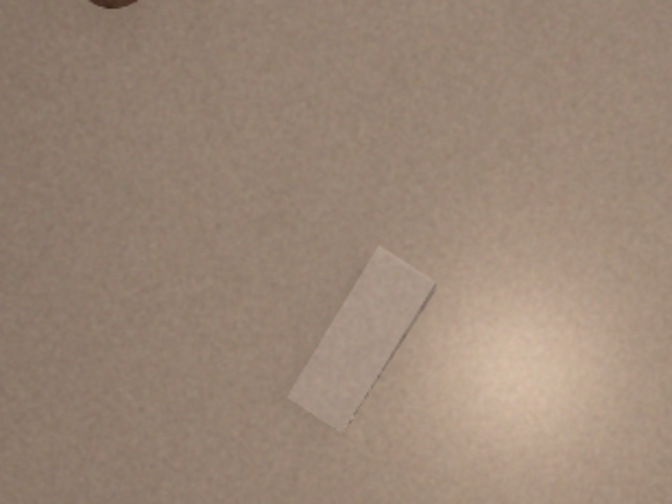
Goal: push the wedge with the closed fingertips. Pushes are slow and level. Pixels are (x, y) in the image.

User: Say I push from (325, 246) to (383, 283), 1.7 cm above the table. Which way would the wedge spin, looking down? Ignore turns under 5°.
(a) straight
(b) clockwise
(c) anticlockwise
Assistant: b

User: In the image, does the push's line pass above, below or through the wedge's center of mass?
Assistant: Above it

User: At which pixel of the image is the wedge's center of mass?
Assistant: (373, 322)

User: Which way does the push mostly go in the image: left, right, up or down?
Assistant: right
